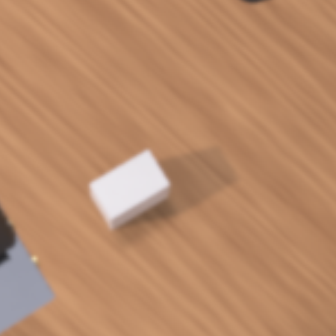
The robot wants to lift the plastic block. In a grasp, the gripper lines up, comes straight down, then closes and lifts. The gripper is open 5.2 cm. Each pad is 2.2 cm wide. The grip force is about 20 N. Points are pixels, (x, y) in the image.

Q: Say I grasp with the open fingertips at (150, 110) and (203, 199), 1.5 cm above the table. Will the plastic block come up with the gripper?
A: No.
